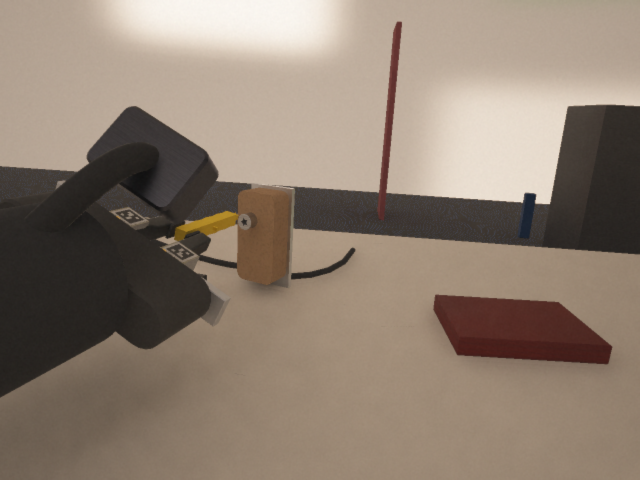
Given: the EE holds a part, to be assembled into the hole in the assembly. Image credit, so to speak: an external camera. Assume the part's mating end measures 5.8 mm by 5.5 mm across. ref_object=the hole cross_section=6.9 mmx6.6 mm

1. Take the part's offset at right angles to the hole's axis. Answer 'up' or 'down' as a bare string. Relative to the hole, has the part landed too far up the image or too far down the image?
up

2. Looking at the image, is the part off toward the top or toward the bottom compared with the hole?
It's off toward the top of the image.

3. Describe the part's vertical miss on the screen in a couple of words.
Too far up

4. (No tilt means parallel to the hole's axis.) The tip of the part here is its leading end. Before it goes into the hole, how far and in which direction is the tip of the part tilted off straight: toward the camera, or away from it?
7° away from the camera

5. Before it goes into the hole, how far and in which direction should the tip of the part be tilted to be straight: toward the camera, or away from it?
7° toward the camera

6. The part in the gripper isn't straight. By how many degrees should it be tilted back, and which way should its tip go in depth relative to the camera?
7°, tip toward the camera

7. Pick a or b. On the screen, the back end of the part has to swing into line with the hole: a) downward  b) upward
b

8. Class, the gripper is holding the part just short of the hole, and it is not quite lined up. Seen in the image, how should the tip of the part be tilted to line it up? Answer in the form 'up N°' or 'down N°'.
down 3°
